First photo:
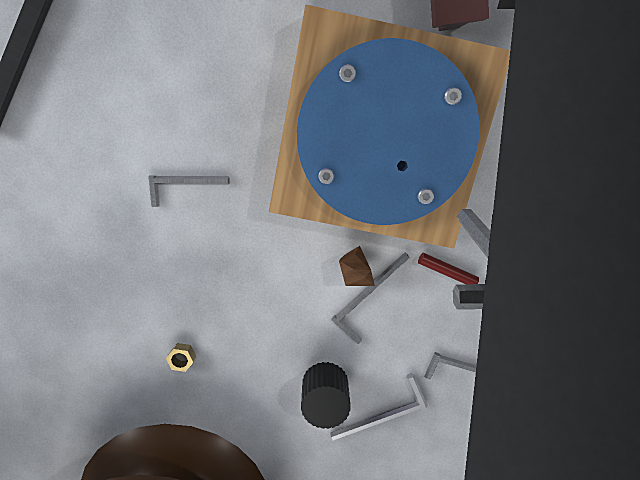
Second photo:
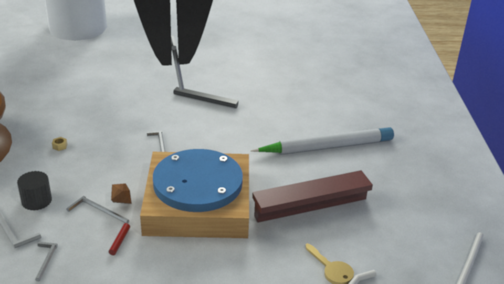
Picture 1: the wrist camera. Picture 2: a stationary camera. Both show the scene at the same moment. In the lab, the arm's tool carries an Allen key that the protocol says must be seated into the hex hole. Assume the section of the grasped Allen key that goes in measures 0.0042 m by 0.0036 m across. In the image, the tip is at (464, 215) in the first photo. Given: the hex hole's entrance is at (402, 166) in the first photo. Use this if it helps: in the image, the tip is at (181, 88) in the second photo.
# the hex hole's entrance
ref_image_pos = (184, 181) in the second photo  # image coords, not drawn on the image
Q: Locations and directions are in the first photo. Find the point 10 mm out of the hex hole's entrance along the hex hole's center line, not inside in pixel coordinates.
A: (406, 169)

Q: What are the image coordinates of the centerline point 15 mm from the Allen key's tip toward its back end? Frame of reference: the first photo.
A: (486, 241)

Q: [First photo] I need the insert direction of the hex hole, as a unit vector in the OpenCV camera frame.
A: [0.00, -0.28, 0.96]

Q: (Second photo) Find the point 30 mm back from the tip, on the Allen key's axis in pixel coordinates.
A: (175, 54)

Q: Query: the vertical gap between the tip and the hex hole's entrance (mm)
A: 89.5 mm

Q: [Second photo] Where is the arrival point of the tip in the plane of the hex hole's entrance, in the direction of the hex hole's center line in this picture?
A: (184, 181)

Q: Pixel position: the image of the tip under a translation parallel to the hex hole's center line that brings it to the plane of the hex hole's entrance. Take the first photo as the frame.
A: (401, 165)

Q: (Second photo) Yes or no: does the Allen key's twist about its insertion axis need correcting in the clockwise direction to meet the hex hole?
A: Yes

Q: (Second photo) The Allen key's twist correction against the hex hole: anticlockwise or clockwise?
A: The twist correction is clockwise.

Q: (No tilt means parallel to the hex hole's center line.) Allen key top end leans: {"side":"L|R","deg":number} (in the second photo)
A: {"side":"L","deg":7.8}

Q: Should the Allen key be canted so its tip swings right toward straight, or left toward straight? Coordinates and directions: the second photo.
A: Left

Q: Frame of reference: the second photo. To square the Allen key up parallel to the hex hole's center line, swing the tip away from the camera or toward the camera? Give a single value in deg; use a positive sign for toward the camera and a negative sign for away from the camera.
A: 2.2

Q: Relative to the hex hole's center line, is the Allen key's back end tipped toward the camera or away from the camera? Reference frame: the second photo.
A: toward
